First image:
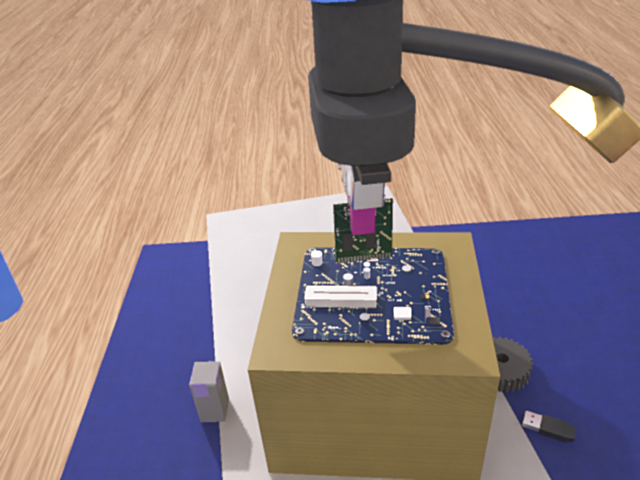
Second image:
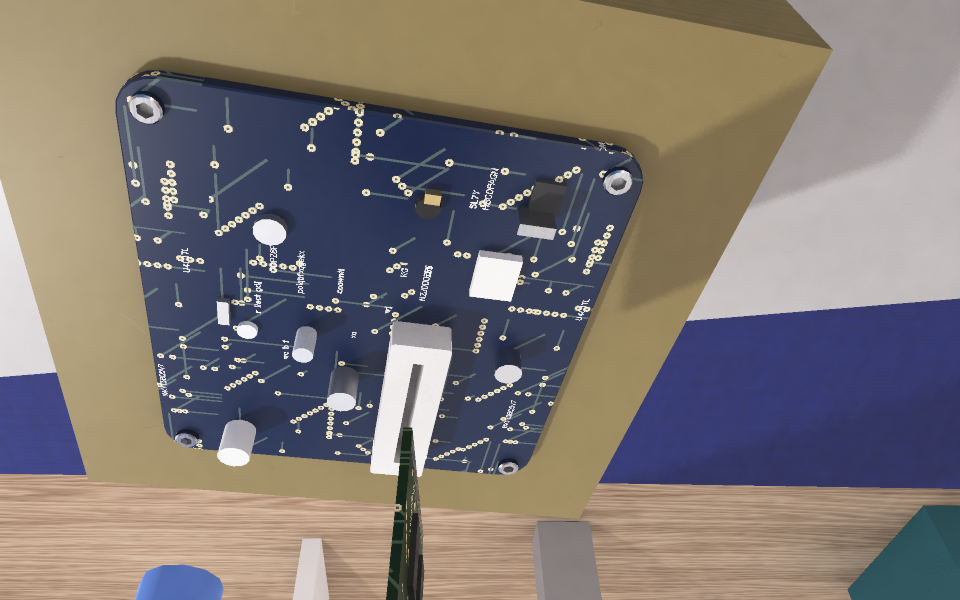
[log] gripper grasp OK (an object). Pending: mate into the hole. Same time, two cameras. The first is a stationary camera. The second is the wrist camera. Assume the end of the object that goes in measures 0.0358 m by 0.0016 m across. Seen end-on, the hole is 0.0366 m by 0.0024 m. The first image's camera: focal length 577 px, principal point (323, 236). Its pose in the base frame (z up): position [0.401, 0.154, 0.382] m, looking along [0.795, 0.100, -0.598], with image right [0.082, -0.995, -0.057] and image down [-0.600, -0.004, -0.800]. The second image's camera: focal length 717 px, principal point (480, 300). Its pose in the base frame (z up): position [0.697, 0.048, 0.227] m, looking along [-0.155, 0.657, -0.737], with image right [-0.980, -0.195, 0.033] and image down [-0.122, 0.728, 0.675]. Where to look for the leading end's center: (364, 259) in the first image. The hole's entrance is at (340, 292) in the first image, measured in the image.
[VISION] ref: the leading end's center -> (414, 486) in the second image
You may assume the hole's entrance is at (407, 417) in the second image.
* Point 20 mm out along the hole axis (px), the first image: (339, 269)
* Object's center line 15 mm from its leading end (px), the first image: (363, 240)
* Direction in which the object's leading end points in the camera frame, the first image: [0.05, 0.82, 0.57]
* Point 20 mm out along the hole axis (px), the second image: (403, 492)
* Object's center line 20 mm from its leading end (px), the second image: (406, 589)
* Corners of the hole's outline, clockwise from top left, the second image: (413, 363), (424, 365), (402, 463), (393, 462)
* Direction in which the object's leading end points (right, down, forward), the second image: [0.00, -0.67, 0.74]
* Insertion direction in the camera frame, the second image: [-0.03, -0.67, 0.74]
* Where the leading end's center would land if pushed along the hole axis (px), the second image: (418, 372)
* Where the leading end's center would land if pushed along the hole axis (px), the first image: (364, 293)
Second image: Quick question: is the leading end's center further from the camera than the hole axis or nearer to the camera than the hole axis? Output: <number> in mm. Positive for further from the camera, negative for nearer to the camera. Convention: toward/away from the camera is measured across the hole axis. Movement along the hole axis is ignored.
-16
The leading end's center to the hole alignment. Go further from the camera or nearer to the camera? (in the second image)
Further
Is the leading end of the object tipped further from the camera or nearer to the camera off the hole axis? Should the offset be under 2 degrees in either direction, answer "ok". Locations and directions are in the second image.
ok
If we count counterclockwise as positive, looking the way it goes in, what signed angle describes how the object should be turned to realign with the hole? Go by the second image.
-11°
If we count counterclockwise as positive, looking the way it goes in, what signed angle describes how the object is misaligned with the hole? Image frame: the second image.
11°
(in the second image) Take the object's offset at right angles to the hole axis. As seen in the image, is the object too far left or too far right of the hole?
Too far right
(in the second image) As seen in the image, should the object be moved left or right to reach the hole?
Left
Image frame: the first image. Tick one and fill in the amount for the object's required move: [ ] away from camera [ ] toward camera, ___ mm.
Away from camera, 1 mm
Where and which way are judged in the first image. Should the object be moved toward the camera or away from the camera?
away from the camera
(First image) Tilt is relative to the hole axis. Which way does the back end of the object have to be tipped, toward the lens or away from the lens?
Toward the lens
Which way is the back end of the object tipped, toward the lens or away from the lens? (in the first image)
Away from the lens
